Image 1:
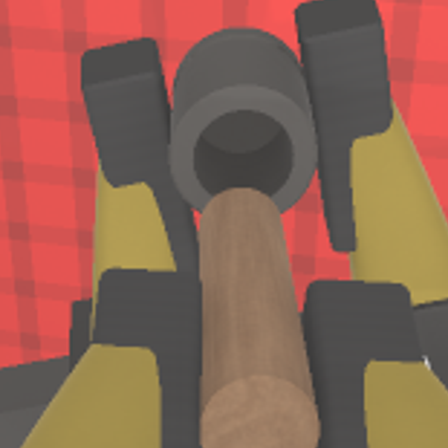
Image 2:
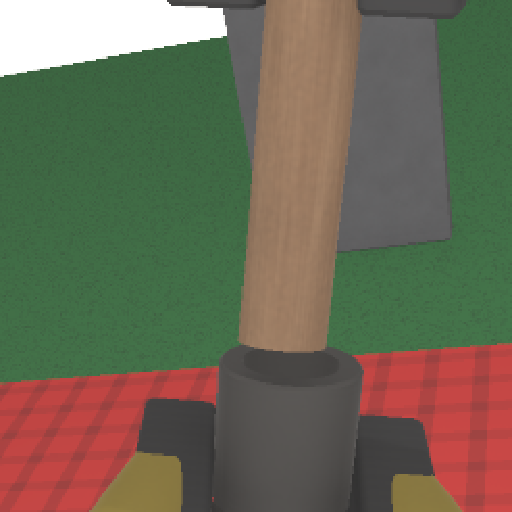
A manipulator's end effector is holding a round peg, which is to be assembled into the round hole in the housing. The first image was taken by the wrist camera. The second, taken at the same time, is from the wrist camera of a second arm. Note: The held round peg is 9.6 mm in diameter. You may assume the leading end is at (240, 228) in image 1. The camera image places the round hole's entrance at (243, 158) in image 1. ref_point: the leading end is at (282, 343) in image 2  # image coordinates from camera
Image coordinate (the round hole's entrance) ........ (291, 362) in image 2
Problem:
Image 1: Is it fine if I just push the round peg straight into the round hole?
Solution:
No. Tilt the round peg's rear end 8° further from the camera, pivoting on its leading end. Move the round peg 1 mm to the right and 7 mm nearer to the camera. Then push it straight in.
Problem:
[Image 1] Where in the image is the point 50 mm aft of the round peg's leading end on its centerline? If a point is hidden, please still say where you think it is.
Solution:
(256, 399)
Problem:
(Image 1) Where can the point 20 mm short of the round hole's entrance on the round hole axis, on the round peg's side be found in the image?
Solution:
(248, 230)
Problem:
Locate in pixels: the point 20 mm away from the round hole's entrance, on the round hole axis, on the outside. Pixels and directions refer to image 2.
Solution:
(305, 184)
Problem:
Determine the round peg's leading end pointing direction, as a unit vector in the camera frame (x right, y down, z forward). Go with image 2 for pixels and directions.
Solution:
[-0.06, 0.94, 0.35]
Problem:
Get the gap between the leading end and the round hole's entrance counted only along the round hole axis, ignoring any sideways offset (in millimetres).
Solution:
4 mm
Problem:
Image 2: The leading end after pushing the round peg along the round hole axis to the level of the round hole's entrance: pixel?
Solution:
(279, 380)
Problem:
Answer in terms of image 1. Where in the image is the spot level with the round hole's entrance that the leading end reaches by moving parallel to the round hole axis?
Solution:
(239, 213)
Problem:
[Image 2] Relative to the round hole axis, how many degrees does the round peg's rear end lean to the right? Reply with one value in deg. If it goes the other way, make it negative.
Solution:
1
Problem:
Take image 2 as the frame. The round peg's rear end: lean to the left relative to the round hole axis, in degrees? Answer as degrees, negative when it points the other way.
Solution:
-1
